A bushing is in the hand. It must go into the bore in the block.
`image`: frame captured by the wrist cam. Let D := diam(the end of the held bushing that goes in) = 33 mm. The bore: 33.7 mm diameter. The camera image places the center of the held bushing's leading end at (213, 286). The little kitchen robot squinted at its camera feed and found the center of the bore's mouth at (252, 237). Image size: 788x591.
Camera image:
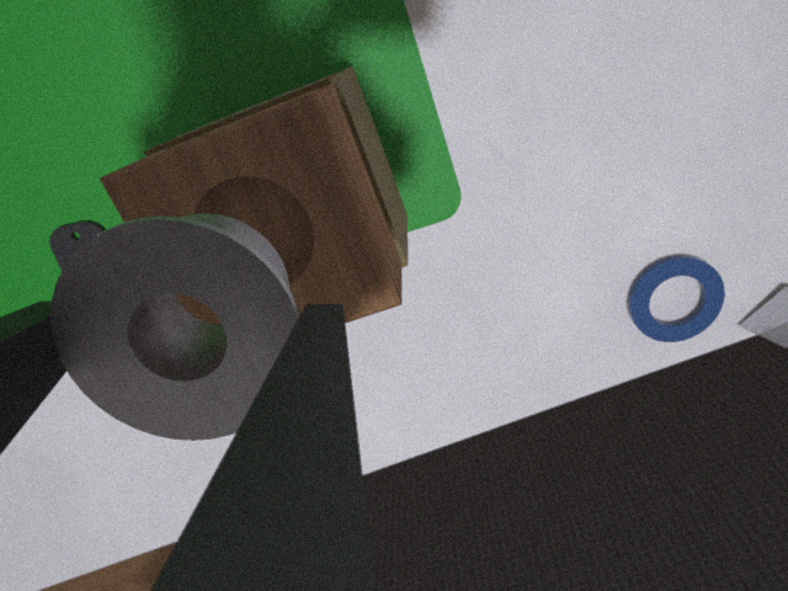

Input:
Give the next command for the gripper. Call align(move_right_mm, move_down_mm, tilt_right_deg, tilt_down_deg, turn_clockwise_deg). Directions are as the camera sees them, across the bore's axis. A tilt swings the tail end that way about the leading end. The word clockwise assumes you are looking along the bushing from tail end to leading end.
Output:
align(0.0, 0.3, -2, 0, 0)
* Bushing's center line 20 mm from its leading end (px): (185, 327)
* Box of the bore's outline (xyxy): [191, 176, 314, 293]
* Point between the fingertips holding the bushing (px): (197, 321)
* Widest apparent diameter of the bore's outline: 126 px
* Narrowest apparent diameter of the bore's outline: 113 px
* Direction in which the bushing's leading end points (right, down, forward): [-0.01, -0.39, 0.92]
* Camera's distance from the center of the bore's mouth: 17.0 cm
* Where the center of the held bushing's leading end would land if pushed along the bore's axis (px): (252, 236)
